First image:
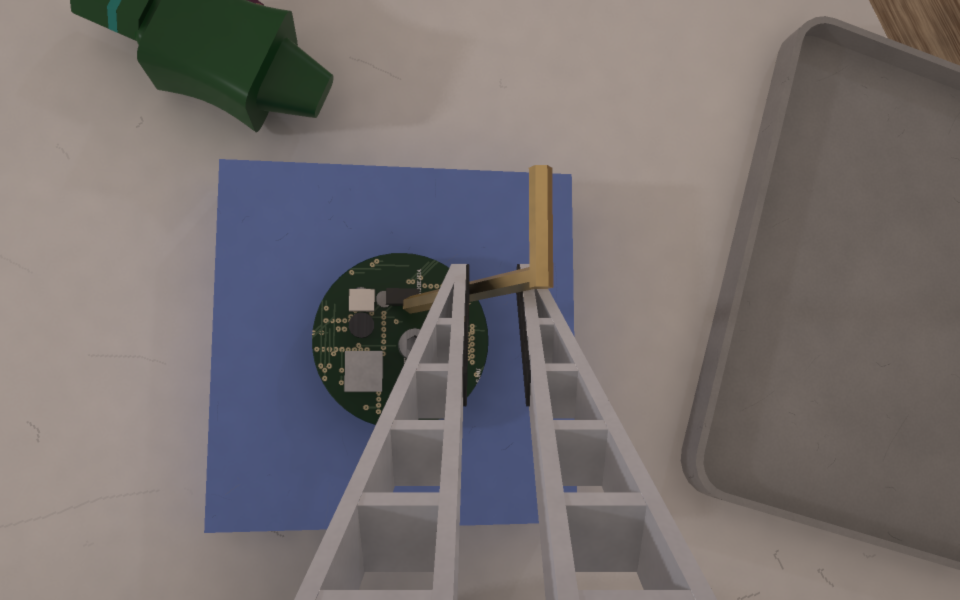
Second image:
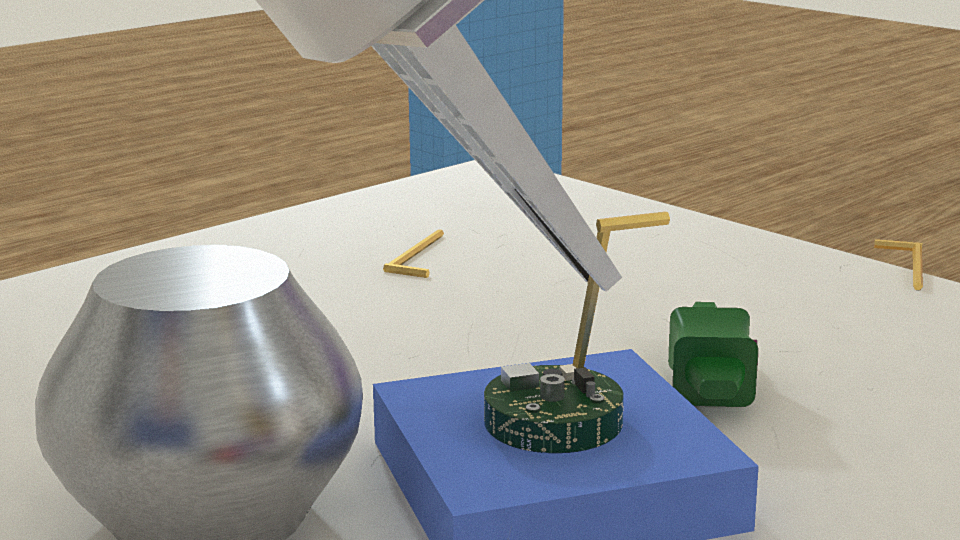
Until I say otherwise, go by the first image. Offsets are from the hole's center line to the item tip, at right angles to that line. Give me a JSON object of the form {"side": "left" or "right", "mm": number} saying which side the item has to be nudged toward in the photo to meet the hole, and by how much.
{"side": "right", "mm": 1.6}
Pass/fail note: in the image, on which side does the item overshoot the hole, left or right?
Left
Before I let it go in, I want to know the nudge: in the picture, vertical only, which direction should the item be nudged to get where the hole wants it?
Down
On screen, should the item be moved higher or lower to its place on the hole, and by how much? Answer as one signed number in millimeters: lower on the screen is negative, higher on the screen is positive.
-9.9 mm
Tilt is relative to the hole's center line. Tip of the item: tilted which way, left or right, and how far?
21° to the left
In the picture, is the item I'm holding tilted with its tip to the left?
Yes
